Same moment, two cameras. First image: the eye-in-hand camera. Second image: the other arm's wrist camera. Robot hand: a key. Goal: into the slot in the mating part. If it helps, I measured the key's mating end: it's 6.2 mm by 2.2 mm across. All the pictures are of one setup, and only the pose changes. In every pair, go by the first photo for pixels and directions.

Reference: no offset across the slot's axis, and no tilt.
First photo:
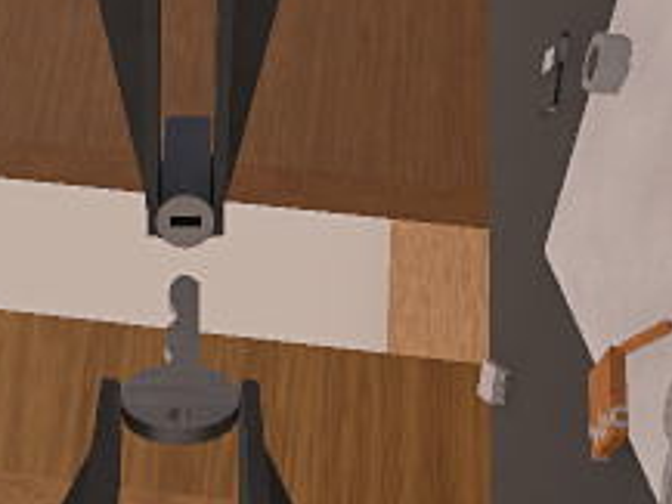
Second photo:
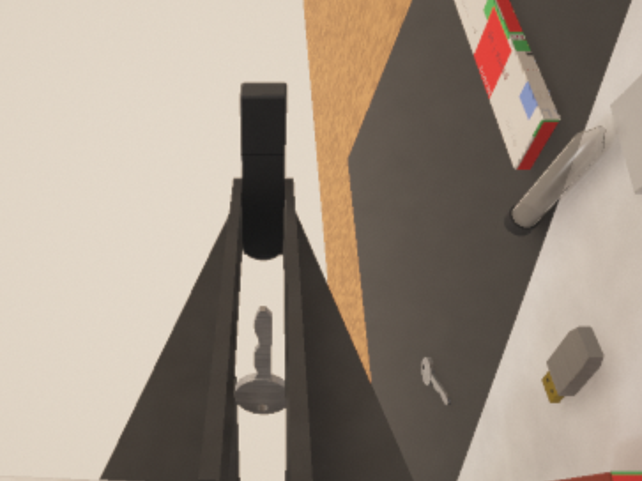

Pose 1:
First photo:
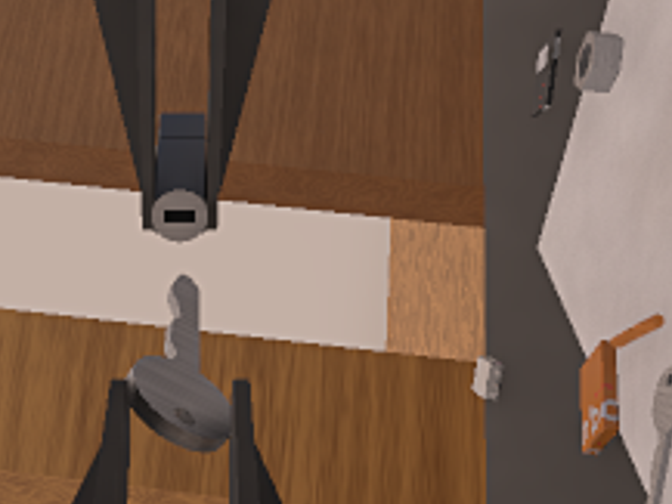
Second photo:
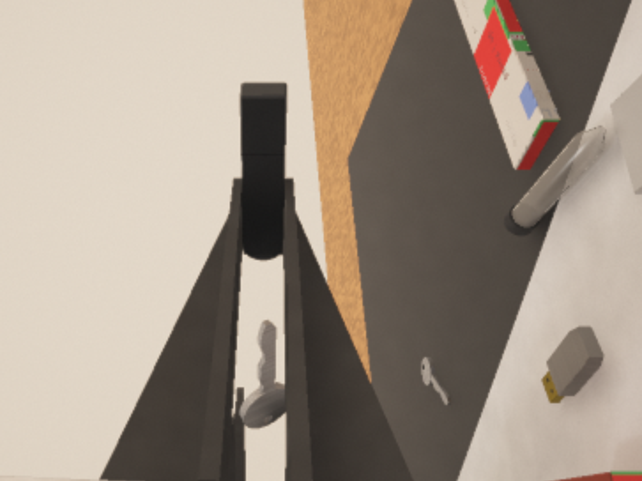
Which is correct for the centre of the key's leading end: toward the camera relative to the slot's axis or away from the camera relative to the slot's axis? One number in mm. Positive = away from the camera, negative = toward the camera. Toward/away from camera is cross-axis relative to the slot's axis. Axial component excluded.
-1

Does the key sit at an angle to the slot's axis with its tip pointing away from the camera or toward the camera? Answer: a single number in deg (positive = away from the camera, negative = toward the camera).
0.0

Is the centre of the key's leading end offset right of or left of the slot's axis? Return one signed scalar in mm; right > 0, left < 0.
1

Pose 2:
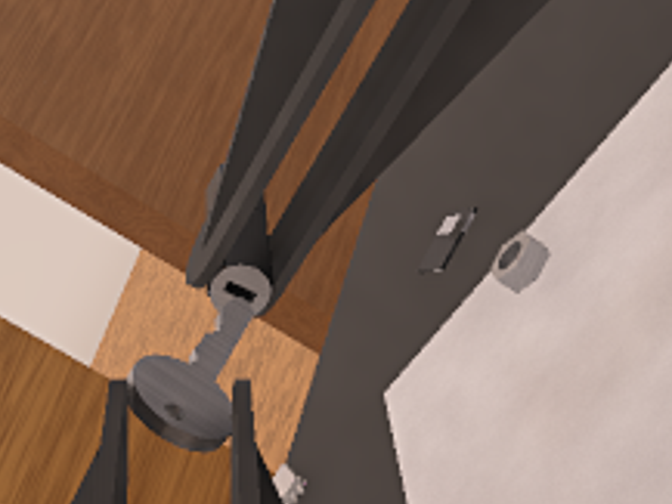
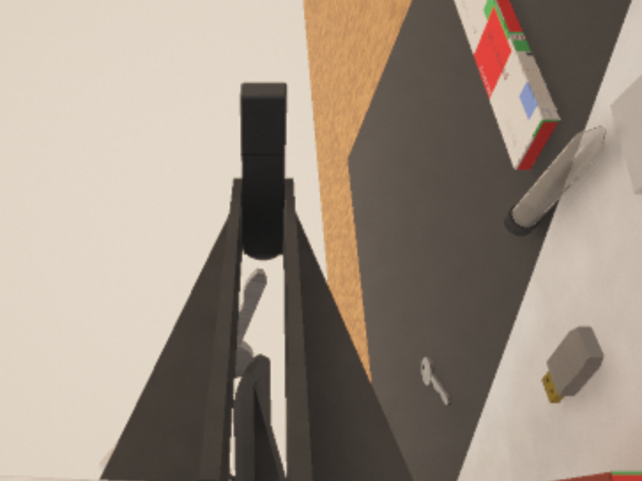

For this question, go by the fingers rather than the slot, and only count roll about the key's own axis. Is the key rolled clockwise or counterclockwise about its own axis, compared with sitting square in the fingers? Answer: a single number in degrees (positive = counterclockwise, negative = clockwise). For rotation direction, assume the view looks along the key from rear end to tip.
-29.8

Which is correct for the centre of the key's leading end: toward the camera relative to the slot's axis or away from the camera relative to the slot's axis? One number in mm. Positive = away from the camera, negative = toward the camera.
-2

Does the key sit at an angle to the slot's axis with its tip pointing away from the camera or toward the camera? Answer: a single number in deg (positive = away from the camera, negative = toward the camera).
7.2

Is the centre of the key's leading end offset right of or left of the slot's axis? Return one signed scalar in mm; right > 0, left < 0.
0
